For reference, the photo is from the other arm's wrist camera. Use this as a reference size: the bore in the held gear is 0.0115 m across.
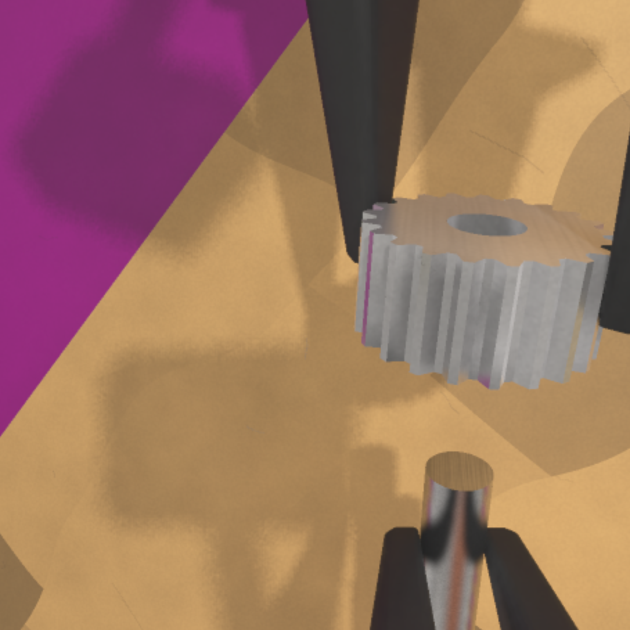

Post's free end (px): (459, 470)
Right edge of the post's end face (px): (493, 475)
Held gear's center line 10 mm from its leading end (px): (480, 271)
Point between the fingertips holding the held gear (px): (479, 291)
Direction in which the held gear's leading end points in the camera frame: [-0.03, 0.92, 0.40]
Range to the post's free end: 12.5 cm
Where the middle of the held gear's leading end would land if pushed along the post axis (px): (458, 460)
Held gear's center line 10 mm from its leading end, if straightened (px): (477, 271)
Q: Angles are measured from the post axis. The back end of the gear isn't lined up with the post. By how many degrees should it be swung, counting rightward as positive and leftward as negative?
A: -2.0°
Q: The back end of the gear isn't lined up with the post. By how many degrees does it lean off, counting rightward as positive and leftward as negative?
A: +2.0°
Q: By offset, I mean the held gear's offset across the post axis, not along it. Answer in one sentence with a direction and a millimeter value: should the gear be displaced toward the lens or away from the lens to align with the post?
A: It should be displaced 2.7 mm toward the lens.
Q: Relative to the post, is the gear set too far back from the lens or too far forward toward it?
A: Too far back from the lens, 2.7 mm.
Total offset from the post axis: 2.8 mm
